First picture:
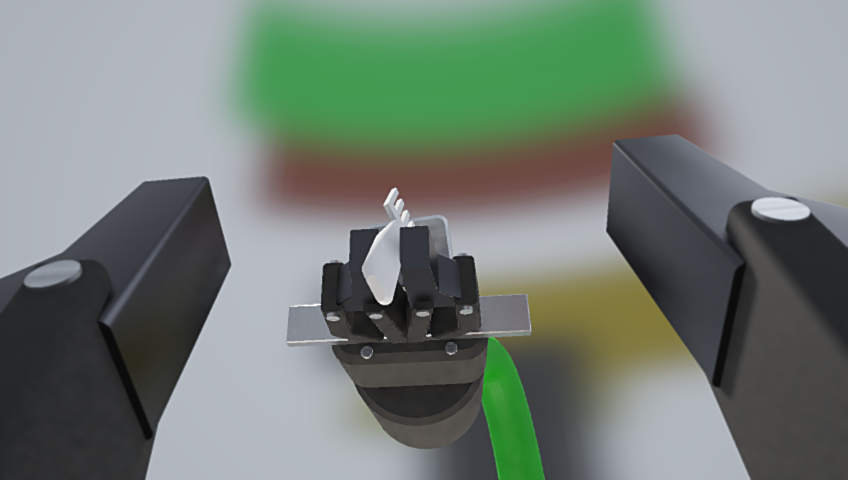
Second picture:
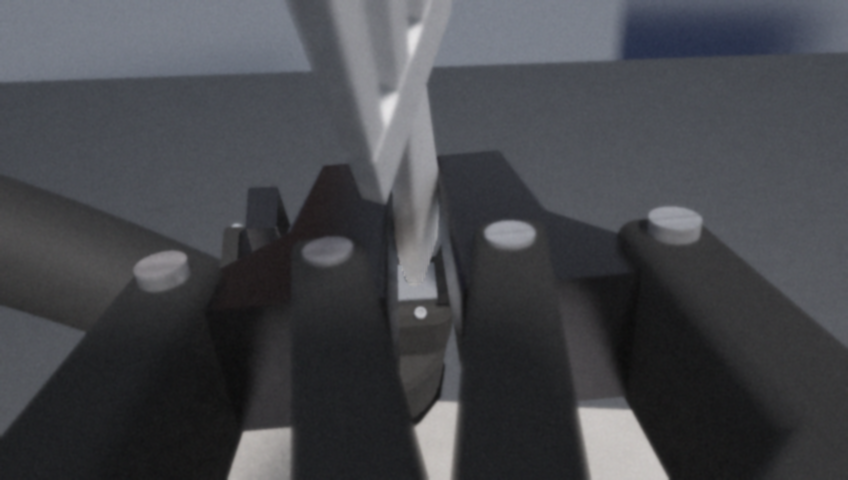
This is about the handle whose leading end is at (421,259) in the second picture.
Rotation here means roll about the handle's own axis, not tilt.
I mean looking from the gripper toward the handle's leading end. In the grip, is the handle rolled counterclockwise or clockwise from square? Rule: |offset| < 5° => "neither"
clockwise

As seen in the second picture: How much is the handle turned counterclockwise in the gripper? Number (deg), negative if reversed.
-23

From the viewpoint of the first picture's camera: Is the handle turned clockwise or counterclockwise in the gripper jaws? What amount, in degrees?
counterclockwise, 23°
